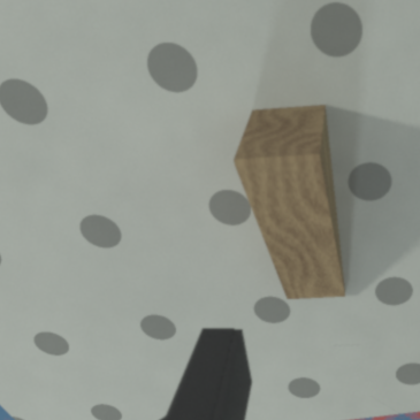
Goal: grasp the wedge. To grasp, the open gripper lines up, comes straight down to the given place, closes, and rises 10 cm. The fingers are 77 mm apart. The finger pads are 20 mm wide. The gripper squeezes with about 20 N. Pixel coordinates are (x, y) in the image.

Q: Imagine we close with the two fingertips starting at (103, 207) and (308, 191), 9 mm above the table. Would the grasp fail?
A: Yes.
